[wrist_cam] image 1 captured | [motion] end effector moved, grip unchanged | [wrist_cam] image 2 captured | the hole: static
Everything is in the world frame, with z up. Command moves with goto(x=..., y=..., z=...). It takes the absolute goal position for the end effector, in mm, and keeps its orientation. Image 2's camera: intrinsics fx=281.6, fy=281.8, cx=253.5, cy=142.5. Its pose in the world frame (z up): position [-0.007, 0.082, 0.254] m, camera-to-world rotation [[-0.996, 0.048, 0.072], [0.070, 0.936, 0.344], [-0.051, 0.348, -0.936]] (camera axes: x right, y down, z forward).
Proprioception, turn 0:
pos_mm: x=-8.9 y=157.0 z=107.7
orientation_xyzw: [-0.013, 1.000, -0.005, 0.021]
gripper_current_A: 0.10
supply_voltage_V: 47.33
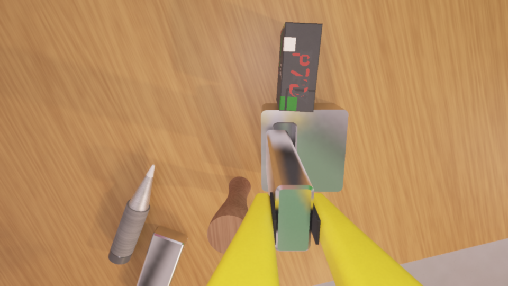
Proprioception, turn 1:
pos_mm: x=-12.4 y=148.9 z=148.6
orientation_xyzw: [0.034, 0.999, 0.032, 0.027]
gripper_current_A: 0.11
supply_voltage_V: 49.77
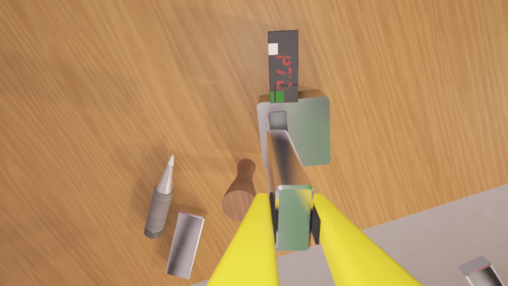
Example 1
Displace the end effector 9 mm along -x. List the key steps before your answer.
Now at x=-12.4 y=148.9 z=148.6
Move by x=-9.0 y=0.0 z=0.0
x: -12.4 - 9.0 = -21.4
y: 148.9 + 0.0 = 148.9
z: 148.6 + 0.0 = 148.6
So: goto(x=-21.4, y=148.9, z=148.6)
